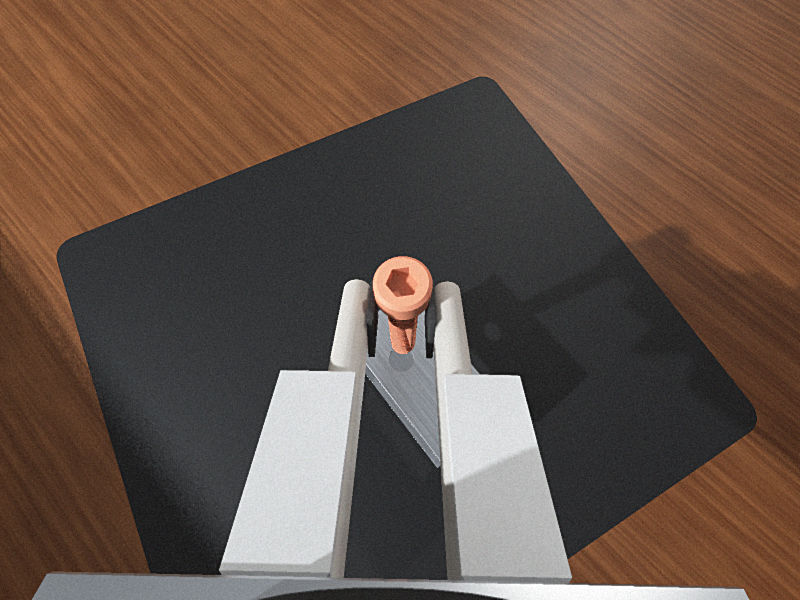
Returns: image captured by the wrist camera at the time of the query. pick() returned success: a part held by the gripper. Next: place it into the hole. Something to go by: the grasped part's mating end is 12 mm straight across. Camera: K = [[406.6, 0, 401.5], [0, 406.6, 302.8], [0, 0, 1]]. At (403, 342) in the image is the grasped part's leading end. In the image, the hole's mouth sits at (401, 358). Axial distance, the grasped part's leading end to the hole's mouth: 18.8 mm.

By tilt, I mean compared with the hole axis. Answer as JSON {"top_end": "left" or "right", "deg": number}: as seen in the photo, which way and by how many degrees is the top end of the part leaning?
{"top_end": "left", "deg": 2}
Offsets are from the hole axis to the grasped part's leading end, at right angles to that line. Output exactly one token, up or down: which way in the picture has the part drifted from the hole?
up
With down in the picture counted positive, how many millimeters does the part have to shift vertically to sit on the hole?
4.3 mm
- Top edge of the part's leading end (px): (403, 330)
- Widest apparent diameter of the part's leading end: 24 px
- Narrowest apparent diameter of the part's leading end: 23 px
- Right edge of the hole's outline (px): (414, 359)
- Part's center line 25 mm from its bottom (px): (403, 328)
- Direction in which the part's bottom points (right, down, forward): [0.00, 0.33, 0.94]
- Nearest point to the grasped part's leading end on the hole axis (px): (402, 350)
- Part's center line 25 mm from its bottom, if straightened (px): (405, 328)
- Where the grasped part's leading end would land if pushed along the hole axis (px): (401, 351)
